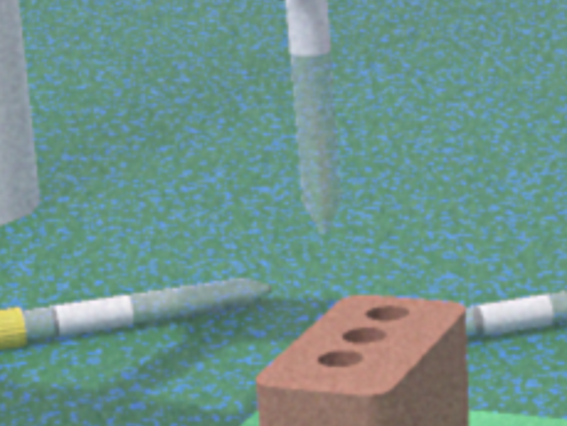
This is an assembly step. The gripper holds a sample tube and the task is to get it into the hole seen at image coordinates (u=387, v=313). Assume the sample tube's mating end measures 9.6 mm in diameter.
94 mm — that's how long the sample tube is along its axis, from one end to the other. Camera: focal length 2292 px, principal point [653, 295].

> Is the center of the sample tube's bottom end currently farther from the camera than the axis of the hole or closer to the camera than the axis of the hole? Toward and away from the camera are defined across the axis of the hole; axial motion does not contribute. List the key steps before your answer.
Tip at [324, 231], hole at [387, 313]
Gap along the axis ≈ 11.7 mm
Pushed straight in, it lands at [327, 276]
Its miss has a component of 40.3 px farther from the camera
Scale that way ≈ 1.37 px/mm
Offset = 40.3 / 1.37 = 29.4 mm
Answer: farther
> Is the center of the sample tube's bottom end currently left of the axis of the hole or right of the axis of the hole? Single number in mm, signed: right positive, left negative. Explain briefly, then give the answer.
Tip at [324, 231], hole at [387, 313]
Gap along the axis ≈ 11.7 mm
Pushed straight in, it lands at [327, 276]
Its miss has a component of 58.0 px left
Scale that way ≈ 4.12 px/mm
Offset = 58.0 / 4.12 = 14.1 mm
Answer: -14.1
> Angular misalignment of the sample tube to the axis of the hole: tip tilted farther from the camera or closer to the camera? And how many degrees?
farther, 1 degree
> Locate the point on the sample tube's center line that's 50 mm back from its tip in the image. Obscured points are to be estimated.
[309, 36]
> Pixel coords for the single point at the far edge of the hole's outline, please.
[386, 305]
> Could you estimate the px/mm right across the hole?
4.2
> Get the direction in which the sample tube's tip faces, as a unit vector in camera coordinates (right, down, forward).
[0.02, 0.93, 0.36]
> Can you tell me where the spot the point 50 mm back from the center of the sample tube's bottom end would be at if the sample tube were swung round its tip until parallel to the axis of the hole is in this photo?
[313, 34]
